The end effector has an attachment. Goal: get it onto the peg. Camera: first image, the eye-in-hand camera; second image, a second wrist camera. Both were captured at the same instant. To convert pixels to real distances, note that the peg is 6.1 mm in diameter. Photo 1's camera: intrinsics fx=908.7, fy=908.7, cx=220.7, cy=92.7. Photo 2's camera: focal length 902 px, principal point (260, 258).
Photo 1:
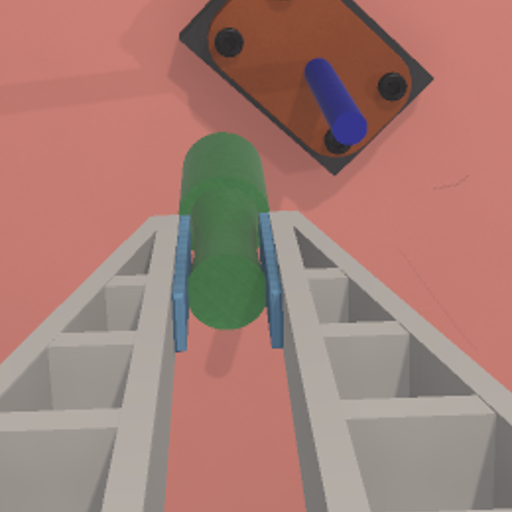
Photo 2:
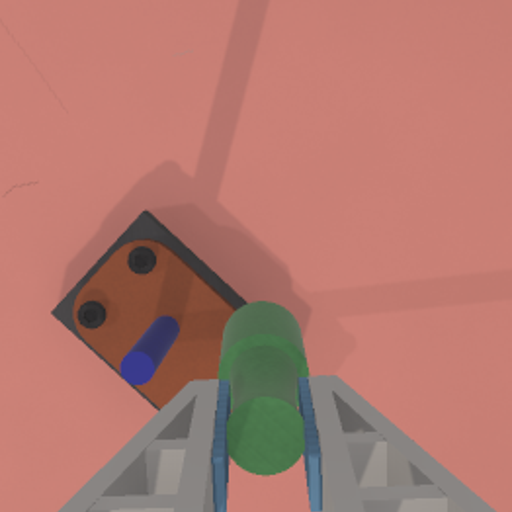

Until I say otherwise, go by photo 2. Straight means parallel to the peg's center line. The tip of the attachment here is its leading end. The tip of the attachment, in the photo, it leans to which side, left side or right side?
left
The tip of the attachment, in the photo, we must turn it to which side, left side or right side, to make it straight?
right
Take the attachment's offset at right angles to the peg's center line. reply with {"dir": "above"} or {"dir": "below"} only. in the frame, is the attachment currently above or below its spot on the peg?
{"dir": "above"}
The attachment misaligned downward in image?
No
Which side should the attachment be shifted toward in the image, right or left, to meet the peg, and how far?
Left, 22.3 mm
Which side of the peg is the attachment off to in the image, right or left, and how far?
Right, 22.3 mm
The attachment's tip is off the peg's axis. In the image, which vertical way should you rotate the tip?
Down
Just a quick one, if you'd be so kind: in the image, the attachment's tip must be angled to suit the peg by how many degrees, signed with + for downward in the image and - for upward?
+3°
